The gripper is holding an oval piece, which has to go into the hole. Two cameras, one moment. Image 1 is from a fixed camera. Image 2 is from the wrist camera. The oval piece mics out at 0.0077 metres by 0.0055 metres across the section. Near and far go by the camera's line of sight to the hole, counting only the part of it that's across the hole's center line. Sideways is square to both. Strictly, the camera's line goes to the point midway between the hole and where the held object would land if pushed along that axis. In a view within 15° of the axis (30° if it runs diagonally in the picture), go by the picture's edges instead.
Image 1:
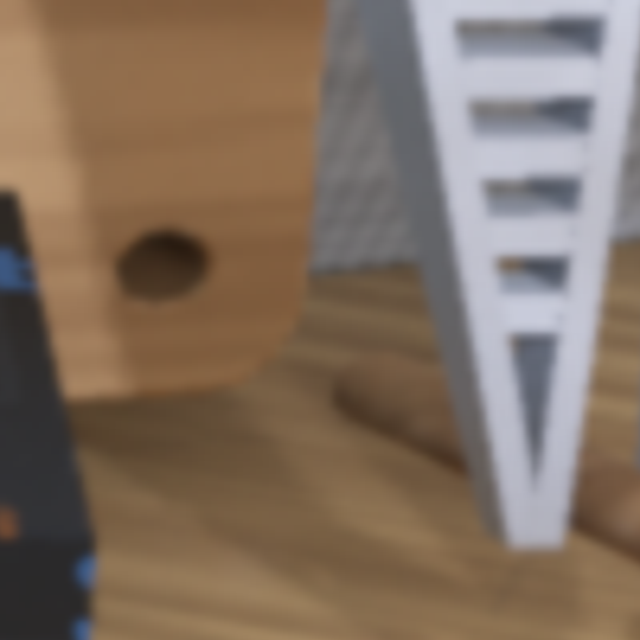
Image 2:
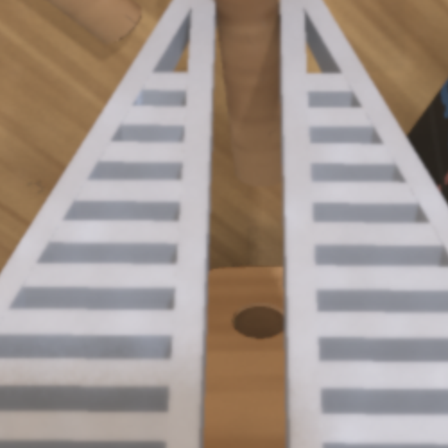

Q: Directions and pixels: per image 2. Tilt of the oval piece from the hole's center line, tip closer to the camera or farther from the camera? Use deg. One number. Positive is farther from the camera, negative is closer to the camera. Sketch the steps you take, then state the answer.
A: Tip at [263, 172]
30 mm back along its center line: [247, 13]
If it were straight, that would be at [267, 14]
The difference has a component of 0.7 px farther from the camera
At about 5.75 px/mm, that's 0.7 / 5.75 = 0.1 mm
Its tail end leans asin(0.1 / 30) = 0° that way
Final answer: 0

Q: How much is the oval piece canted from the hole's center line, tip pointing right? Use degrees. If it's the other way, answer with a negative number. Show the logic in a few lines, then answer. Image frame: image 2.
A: Tip at [263, 172]
30 mm back along its center line: [247, 13]
If it were straight, that would be at [267, 14]
The difference has a component of 19.2 px left
At about 8.28 px/mm, that's 19.2 / 8.28 = 2.3 mm
Its tail end leans asin(2.3 / 30) = 4° that way, so its tip points right
Final answer: 4
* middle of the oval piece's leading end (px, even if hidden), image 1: [372, 385]
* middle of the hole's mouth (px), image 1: [163, 268]
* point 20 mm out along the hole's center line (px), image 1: [277, 331]
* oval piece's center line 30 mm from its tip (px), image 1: [600, 497]
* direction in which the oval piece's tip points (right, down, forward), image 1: [-0.44, -0.31, 0.84]
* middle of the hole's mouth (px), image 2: [260, 320]
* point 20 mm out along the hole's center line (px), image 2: [261, 243]
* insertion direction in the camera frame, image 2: [0.00, 0.71, 0.70]
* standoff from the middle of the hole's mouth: 35.8 mm
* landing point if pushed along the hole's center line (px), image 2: [260, 320]
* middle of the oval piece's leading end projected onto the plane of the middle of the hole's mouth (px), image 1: [163, 269]

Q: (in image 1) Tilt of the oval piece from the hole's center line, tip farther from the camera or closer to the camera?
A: closer

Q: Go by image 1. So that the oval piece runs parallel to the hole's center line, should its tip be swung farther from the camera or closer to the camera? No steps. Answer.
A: farther
